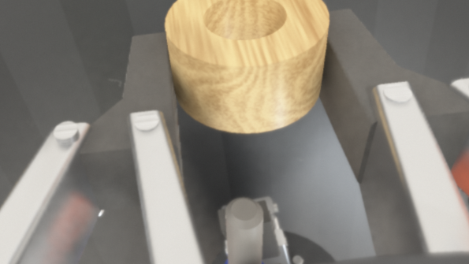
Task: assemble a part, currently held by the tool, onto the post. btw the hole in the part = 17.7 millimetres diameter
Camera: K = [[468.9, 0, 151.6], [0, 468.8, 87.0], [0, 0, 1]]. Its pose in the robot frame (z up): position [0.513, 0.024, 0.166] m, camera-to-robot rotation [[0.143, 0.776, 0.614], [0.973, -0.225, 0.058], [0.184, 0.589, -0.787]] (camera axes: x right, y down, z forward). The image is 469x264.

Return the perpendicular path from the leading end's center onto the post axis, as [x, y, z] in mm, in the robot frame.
[-0.1, 0.2, -2.5]
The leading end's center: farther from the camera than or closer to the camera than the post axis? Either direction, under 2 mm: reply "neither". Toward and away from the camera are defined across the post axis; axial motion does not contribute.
closer
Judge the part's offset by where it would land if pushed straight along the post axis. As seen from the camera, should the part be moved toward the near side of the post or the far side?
far
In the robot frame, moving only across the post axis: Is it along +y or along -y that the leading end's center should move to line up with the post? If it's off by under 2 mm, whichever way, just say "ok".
ok
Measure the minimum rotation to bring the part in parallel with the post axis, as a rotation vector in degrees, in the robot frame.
[0, 0, 0]
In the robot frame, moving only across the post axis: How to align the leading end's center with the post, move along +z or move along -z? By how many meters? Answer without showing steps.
-z, 0.0025 m
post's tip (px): x=244, y=209
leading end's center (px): x=245, y=81
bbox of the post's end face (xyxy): [231, 199, 257, 220]
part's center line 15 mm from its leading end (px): x=244, y=30
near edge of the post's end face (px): x=244, y=220
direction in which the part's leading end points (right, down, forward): [0.14, 0.75, 0.65]
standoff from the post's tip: 0.0570 m
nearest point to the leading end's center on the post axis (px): x=242, y=75
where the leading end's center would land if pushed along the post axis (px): x=246, y=216
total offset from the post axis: 0.0025 m
